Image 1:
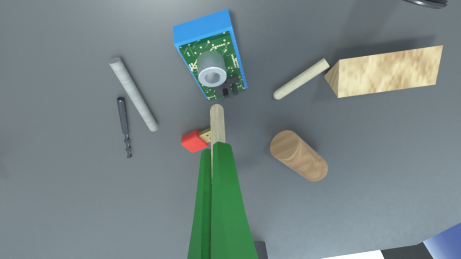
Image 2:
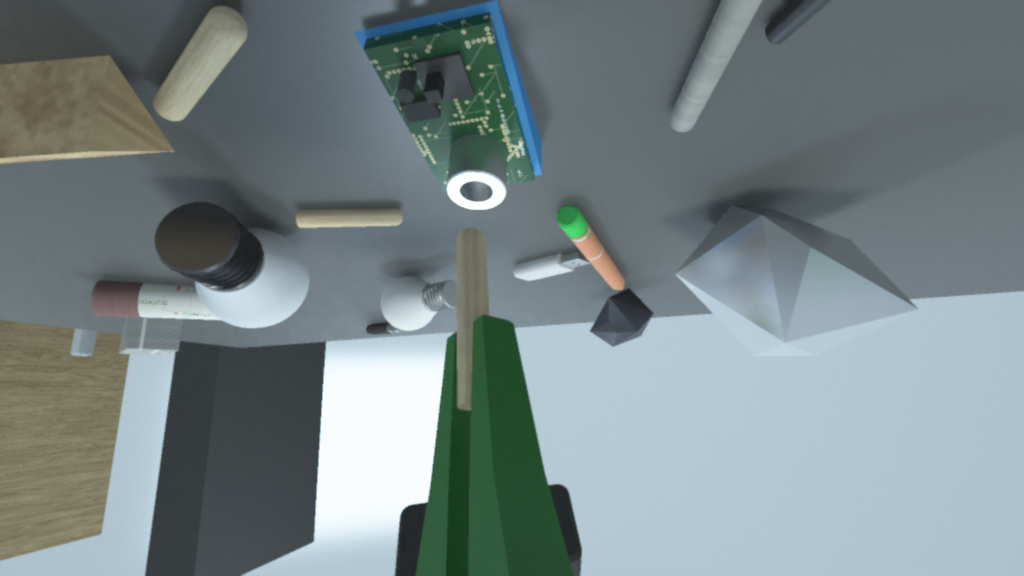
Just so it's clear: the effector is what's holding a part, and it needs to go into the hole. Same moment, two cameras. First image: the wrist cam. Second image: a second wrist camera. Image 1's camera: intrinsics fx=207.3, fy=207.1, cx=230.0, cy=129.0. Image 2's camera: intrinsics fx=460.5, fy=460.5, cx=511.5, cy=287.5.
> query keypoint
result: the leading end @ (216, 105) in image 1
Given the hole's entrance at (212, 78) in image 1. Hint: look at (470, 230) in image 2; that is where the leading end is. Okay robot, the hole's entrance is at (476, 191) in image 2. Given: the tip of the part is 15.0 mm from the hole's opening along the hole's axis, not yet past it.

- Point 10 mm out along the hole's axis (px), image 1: (214, 92)
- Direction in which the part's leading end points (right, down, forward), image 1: [-0.06, -0.89, 0.45]
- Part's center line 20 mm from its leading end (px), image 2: (472, 307)
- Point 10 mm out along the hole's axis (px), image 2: (474, 223)
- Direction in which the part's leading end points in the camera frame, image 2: [-0.06, -0.89, 0.45]
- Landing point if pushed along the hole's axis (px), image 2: (474, 180)
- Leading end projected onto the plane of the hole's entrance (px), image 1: (213, 83)
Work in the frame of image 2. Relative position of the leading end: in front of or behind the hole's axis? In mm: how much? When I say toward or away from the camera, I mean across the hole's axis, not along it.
In front, 4 mm
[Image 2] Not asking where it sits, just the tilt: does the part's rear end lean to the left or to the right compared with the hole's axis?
Right
